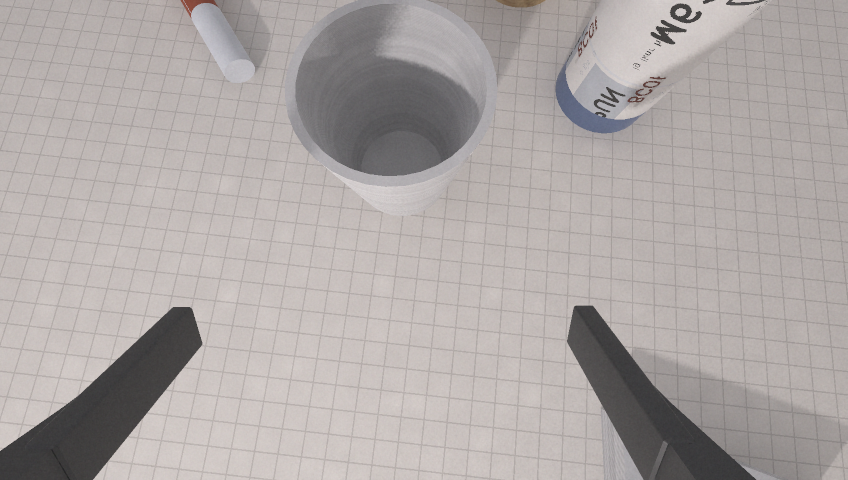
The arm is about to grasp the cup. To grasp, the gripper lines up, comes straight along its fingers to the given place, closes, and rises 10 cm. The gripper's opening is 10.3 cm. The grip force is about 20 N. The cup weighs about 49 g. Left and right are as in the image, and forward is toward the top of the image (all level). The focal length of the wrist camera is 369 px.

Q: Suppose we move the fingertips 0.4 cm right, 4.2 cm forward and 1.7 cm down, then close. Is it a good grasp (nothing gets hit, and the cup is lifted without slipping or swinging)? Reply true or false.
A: false

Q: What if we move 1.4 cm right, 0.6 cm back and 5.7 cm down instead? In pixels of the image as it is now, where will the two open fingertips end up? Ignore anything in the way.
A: (307, 336) and (549, 335)

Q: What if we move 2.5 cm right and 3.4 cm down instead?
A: (323, 321) and (600, 320)

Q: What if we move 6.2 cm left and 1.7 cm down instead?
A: (36, 324) and (358, 322)

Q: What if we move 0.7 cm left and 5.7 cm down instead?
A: (260, 321) and (500, 319)

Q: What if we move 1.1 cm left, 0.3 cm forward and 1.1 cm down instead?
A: (185, 312) and (520, 311)

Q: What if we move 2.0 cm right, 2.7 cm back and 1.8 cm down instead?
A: (286, 412) and (616, 409)

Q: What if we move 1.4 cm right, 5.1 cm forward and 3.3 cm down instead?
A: (300, 189) and (562, 189)

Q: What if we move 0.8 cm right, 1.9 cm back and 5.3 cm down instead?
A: (290, 369) and (542, 367)
